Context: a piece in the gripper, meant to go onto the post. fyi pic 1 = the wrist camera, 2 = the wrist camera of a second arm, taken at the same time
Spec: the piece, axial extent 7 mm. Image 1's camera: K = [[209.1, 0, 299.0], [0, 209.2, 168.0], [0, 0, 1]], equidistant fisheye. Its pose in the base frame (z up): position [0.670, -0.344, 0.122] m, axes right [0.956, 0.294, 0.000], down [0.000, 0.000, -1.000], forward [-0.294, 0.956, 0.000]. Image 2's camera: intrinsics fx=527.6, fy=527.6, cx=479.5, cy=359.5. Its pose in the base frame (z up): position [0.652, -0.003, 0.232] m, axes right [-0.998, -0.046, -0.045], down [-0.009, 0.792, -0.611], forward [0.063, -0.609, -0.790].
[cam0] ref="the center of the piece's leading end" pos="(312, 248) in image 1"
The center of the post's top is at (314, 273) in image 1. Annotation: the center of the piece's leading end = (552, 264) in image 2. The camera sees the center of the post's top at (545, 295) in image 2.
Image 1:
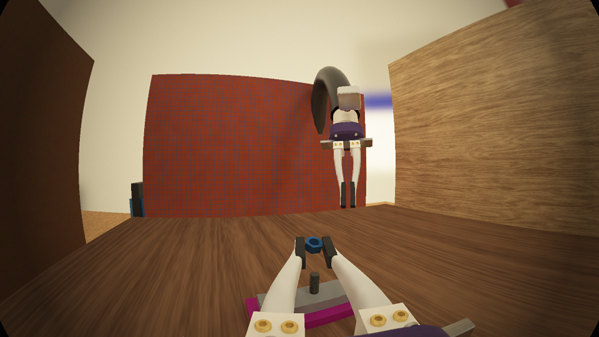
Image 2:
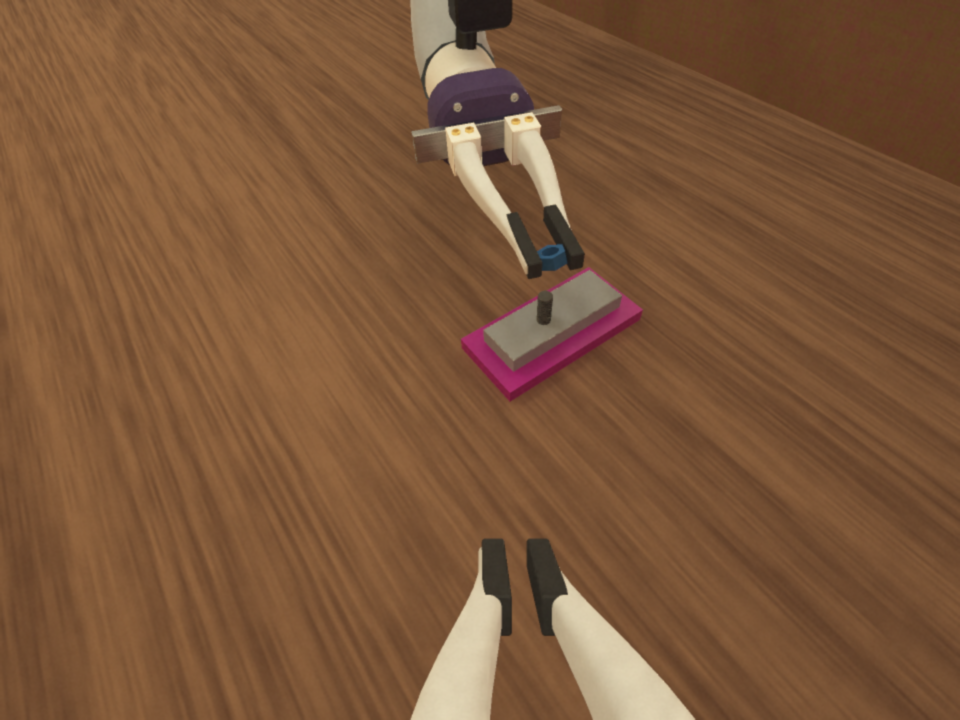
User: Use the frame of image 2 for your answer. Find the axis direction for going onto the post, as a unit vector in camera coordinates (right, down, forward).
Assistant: [0.04, 0.61, 0.79]
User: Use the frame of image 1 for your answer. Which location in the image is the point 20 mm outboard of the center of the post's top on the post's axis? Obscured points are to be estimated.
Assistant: (315, 251)
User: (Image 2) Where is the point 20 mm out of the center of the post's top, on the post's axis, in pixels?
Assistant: (547, 266)
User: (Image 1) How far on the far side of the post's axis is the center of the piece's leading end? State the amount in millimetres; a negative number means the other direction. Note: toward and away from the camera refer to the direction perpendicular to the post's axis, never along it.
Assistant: 1.5
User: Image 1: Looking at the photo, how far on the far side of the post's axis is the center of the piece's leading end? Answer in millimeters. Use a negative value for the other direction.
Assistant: 1.5
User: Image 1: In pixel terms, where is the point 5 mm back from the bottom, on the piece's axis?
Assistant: (313, 243)
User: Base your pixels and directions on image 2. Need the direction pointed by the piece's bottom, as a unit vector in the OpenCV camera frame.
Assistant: [0.27, 0.77, 0.57]
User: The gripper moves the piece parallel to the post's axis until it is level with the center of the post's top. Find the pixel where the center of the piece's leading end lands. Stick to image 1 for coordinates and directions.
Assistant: (312, 272)
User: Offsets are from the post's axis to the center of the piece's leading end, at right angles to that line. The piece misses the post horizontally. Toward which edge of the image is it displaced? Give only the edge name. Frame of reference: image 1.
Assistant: left
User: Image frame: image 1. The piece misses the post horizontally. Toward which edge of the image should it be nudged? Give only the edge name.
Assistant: right
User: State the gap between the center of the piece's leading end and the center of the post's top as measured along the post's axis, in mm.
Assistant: 22.2
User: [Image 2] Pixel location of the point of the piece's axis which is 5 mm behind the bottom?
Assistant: (550, 254)
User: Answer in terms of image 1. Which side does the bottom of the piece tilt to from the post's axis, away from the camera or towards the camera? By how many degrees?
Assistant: 18° away
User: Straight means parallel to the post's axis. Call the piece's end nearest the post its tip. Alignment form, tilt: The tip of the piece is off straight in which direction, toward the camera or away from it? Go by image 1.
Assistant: The tip is off straight by 18° away from the camera.
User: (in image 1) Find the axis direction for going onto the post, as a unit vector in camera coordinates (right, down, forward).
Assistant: [0.00, 1.00, 0.00]
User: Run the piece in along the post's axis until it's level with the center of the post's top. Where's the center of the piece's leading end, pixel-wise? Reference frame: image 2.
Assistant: (550, 297)
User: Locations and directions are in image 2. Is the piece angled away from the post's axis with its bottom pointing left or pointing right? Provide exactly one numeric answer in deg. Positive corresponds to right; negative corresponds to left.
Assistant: 15
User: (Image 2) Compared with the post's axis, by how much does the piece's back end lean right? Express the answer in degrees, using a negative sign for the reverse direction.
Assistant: -15
